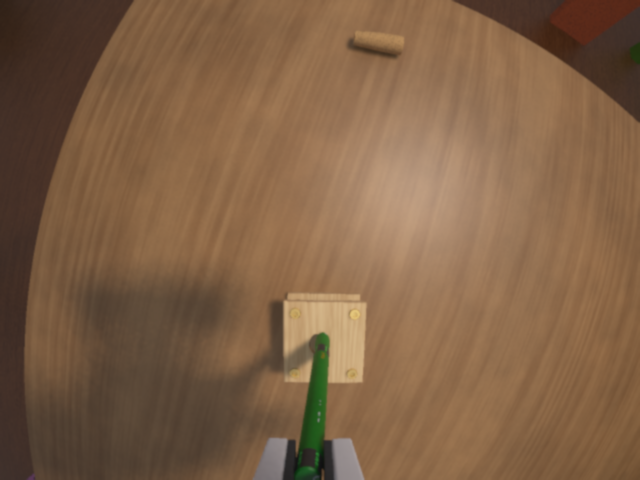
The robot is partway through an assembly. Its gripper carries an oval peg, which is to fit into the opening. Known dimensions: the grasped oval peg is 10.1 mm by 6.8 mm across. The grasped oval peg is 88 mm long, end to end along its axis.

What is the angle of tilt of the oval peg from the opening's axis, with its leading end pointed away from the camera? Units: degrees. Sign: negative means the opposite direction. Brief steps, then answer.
If it were straight, the oval peg would be seen about 18° from end-on
It's seen about 24° from end-on
Its tail end leans 24 - 18 = 6° farther from the camera, so its leading end points closer to the camera
Answer: -6
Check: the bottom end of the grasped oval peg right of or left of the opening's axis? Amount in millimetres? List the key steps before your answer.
Leading end at (322, 341), opening at (316, 344)
Gap along the axis ≈ 0.6 mm
Pushed straight in, it lands at (322, 341)
Its miss has a component of 6.4 px right
Scale that way ≈ 2.11 px/mm
Offset = 6.4 / 2.11 = 3.0 mm
Answer: 3.0 mm right
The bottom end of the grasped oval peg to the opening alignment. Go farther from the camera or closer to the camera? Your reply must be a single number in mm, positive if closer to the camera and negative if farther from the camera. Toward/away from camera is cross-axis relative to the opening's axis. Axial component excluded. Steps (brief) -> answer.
Leading end at (322, 341), opening at (316, 344)
Gap along the axis ≈ 0.6 mm
Pushed straight in, it lands at (322, 341)
Its miss has a component of 2.7 px closer to the camera
Scale that way ≈ 1.97 px/mm
Offset = 2.7 / 1.97 = 1.4 mm
Answer: -1.4
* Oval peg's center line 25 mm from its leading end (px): (320, 365)
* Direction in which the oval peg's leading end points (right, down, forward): [0.06, -0.09, 0.99]
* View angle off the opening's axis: 19°
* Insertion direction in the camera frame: [0.00, 0.00, 1.00]
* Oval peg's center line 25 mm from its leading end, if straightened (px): (324, 360)
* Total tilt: 6°
